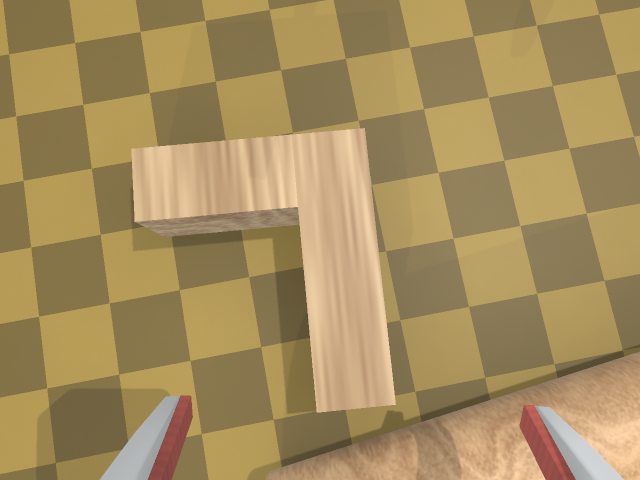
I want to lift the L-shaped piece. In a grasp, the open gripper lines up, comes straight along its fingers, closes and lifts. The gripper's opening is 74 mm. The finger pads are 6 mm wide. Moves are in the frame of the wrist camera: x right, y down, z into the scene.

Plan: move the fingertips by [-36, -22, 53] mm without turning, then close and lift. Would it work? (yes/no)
no

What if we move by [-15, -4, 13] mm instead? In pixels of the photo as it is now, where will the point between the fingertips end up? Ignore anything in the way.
[293, 379]

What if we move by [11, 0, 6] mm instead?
[403, 402]

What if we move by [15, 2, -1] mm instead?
[423, 421]

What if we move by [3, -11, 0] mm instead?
[369, 362]

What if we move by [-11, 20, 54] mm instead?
[310, 416]

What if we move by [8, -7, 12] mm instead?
[385, 366]

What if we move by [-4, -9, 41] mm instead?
[333, 338]

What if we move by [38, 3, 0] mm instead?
[526, 422]
